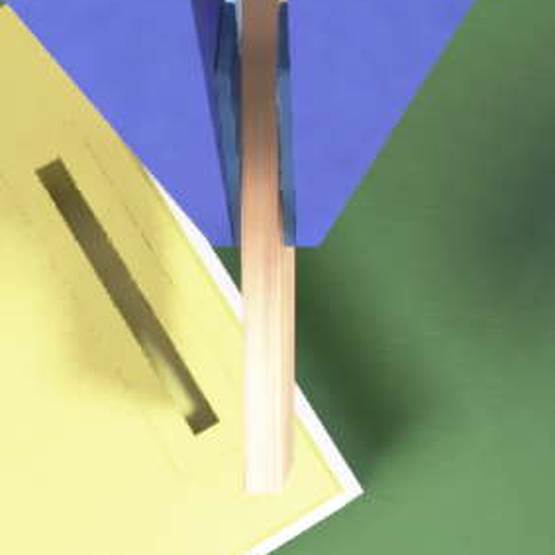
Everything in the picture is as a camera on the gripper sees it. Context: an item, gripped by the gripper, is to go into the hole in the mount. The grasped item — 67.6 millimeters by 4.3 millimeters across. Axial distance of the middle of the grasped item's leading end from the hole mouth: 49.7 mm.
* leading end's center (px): (280, 246)
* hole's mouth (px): (125, 293)
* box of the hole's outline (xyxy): [34, 157, 220, 436]
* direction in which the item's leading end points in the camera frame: [0.02, -0.04, 1.00]
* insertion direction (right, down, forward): [-0.07, 0.17, 0.98]
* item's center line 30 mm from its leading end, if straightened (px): (287, 152)
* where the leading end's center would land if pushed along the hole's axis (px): (273, 331)
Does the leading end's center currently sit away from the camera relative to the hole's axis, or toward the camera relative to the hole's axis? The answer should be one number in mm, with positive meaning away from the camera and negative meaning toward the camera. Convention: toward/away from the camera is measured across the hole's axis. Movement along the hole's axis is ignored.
-15.7
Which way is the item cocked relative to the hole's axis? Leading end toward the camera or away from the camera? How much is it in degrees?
away, 11 degrees
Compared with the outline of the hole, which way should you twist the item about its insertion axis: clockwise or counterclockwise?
Twist it counterclockwise.
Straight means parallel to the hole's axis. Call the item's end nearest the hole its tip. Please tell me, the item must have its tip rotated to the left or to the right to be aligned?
To the left.
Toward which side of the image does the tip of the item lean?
Right
